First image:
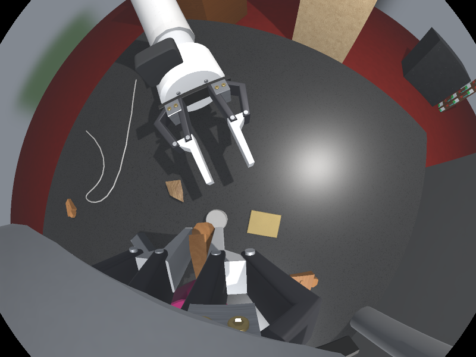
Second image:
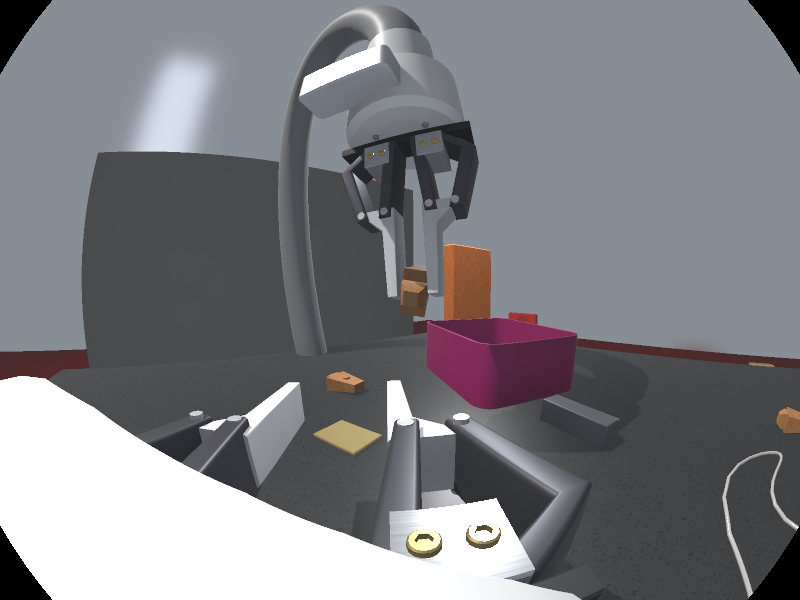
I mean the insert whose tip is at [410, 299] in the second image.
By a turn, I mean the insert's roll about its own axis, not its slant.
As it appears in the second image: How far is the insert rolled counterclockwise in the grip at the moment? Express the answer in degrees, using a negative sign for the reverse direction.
-16
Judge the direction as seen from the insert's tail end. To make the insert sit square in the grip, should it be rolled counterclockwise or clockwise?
clockwise
